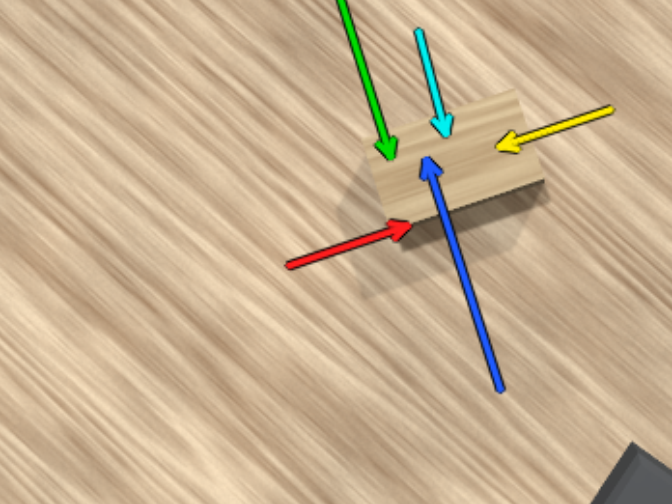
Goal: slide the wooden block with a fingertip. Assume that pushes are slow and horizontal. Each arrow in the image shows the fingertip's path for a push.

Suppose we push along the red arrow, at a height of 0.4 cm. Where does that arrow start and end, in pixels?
From (289, 265) to (407, 226)

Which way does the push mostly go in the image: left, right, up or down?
right

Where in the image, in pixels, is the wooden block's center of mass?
(455, 161)

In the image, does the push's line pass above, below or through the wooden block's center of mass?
Below it

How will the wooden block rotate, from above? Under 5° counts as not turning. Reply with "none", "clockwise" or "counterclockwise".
counterclockwise
